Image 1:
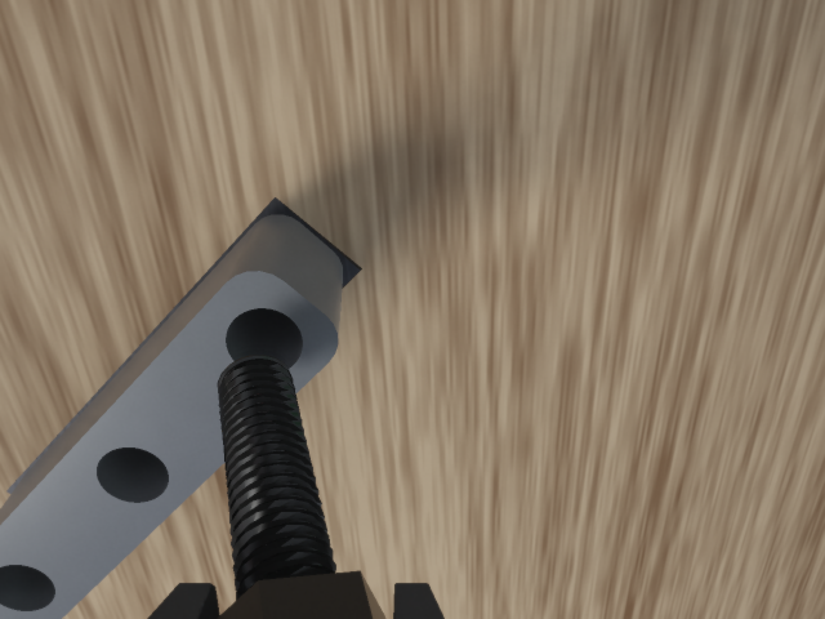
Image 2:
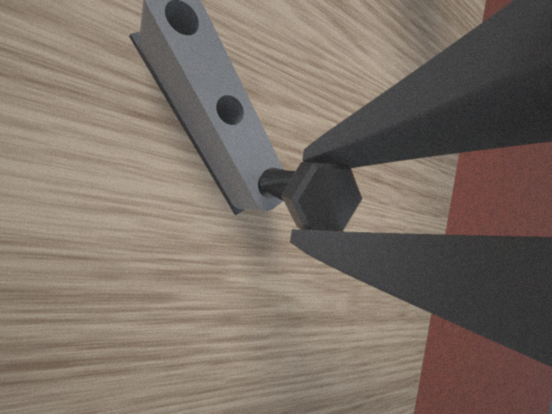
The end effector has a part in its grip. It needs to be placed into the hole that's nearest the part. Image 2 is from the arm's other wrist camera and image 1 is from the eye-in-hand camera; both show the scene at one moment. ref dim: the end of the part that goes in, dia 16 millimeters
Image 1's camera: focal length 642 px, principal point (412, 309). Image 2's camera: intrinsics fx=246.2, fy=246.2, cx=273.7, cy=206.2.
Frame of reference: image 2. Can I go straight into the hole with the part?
No. Swing the part's rear end 8° toward the top of the picture and 14° away from the viewer, pivoting on its tip. Move the part 2.6 mm toward the bottom of the picture and 3.6 mm away from the viewer. Then slide it straight in.
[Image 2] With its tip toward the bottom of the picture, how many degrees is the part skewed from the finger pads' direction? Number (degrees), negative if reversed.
-17
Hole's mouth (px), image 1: (264, 342)
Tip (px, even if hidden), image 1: (255, 381)
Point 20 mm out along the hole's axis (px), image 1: (250, 390)
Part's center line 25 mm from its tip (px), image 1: (269, 468)
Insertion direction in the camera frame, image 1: [-0.07, -0.43, 0.90]
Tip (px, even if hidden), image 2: (271, 180)
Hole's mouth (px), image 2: (269, 185)
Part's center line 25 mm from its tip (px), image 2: (286, 185)
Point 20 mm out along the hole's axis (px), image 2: (287, 183)
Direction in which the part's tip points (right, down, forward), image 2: [-0.31, -0.20, 0.93]
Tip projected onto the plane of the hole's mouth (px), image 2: (264, 181)
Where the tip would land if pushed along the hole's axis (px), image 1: (261, 359)
